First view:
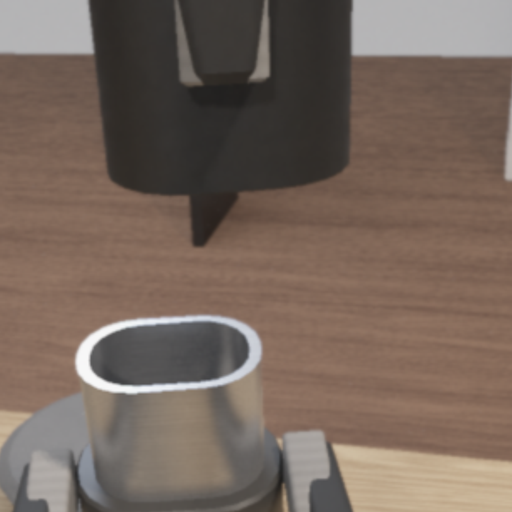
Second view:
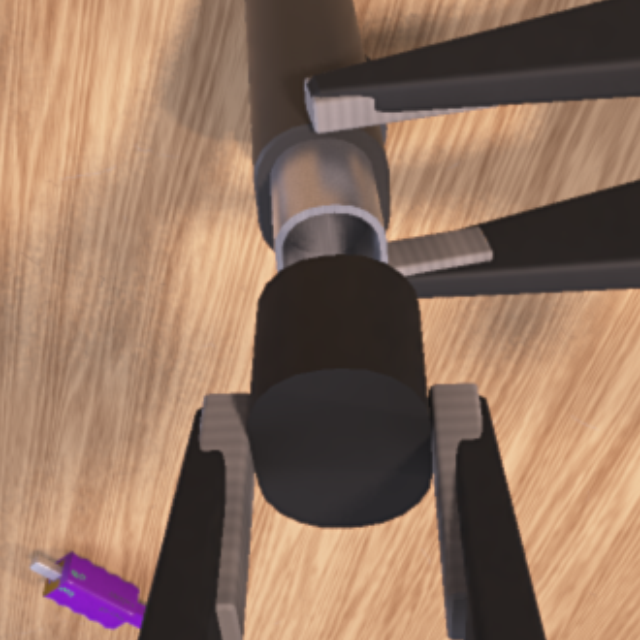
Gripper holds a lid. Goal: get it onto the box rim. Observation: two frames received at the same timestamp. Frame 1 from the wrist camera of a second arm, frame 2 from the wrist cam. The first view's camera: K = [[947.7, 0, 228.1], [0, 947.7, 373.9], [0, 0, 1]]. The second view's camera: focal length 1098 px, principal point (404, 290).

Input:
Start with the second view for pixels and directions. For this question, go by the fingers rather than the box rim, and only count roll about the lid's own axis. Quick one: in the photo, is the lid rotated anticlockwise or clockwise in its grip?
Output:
It's rotated anticlockwise in its grip.

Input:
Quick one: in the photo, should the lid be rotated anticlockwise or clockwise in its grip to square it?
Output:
It should be rotated clockwise in its grip.

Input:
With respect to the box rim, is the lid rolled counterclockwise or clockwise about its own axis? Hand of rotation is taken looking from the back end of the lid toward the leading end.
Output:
Counterclockwise

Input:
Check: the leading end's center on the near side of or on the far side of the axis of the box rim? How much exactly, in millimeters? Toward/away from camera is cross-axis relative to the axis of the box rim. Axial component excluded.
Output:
Near side, 10 mm

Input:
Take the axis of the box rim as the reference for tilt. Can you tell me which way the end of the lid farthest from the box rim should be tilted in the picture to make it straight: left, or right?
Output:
Right

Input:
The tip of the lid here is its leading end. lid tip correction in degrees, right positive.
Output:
-5
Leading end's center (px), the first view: (228, 163)
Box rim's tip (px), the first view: (169, 352)
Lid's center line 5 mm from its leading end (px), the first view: (226, 126)
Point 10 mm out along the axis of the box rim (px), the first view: (163, 293)
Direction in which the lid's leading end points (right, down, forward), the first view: [0.05, 0.87, 0.49]
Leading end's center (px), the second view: (341, 336)
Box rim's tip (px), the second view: (332, 268)
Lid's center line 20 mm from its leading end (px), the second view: (342, 437)
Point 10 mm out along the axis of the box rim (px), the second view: (337, 305)
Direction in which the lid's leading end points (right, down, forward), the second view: [-0.05, -0.65, 0.76]
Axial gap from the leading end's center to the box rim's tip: 28 mm
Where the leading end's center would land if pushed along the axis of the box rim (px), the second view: (326, 222)
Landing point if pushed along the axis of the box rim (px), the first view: (236, 345)
